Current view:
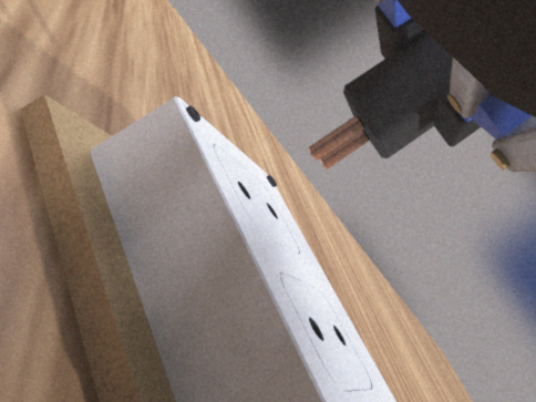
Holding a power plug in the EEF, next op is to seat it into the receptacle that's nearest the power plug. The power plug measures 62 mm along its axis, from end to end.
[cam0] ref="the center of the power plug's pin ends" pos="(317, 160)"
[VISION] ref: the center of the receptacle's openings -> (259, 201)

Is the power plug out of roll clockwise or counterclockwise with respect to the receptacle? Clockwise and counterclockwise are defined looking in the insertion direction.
counterclockwise
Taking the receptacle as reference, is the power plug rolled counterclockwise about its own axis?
yes
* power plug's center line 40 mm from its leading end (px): (428, 84)
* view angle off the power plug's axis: 87°
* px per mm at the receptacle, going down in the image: 3.5
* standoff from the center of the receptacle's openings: 19.7 mm
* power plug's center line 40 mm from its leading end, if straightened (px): (428, 84)
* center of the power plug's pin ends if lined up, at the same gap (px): (317, 161)
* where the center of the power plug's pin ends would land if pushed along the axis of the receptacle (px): (259, 199)
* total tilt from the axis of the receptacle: 0°
